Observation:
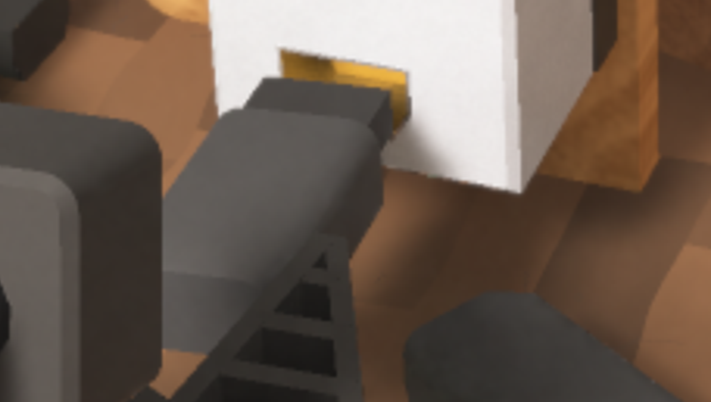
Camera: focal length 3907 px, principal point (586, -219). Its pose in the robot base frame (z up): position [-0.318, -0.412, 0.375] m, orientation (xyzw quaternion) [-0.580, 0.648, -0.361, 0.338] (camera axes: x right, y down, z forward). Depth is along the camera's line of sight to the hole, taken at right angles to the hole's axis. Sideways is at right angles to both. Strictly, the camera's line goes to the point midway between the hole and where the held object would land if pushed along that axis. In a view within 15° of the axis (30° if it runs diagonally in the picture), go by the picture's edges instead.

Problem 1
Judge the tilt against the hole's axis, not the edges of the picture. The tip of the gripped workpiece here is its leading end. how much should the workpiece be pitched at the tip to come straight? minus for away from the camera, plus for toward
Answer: +6.7°
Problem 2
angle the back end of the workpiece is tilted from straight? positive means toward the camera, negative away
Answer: +6.7°
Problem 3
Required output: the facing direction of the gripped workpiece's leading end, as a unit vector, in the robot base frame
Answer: [0.93, -0.35, -0.10]
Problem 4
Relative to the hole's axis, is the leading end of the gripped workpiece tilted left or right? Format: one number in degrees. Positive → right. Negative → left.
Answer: -0.6
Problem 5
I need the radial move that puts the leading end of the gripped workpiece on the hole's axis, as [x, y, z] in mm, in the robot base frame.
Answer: [0.0, 0.0, 0.0]
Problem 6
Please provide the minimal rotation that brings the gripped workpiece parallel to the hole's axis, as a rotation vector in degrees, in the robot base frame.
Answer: [-2, -5, -4]
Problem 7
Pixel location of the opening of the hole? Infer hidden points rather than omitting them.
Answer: (345, 95)
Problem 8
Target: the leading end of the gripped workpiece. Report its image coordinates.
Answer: (330, 117)
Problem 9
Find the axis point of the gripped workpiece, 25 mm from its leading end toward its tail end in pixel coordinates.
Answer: (272, 206)
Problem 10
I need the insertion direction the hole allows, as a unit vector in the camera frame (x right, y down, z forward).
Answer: [0.33, -0.49, 0.81]
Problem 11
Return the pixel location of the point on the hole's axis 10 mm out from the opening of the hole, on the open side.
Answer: (318, 134)
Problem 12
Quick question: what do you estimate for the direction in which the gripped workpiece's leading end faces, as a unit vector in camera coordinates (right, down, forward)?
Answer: [0.26, -0.41, 0.87]
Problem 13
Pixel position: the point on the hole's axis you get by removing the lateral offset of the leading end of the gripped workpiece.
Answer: (330, 117)
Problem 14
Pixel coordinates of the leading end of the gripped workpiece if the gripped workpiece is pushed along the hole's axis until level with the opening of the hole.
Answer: (345, 95)
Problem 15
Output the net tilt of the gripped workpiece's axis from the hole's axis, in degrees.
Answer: 6.7
